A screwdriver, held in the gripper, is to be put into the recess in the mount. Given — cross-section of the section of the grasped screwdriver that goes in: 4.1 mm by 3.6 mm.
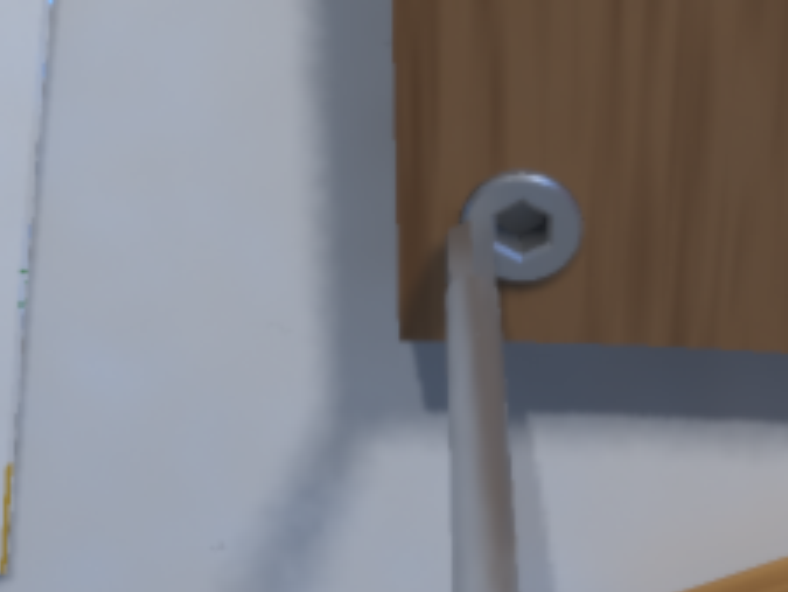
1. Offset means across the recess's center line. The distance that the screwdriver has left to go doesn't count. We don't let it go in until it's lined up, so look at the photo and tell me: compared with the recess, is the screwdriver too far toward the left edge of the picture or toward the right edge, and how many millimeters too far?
Toward the left edge, 4.4 mm
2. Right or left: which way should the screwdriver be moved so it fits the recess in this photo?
right
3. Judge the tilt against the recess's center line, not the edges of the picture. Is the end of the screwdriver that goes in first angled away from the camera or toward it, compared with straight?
toward
